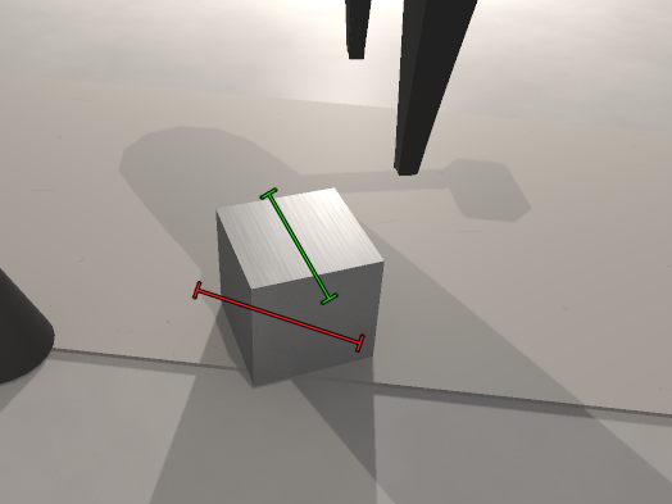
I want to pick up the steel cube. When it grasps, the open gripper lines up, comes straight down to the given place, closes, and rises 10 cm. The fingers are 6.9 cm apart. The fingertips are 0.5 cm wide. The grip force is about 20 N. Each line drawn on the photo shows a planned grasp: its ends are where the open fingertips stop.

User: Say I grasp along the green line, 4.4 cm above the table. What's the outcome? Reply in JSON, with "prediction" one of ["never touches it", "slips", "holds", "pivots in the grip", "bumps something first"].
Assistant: {"prediction": "holds"}
